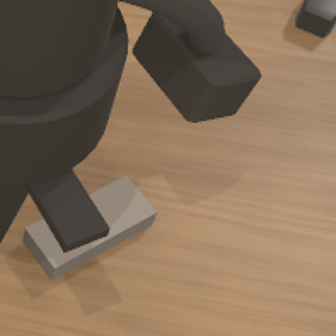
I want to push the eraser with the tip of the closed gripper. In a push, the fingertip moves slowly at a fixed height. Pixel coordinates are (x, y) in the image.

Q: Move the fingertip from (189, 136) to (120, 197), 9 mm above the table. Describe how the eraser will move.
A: It slides along with almost no turn.
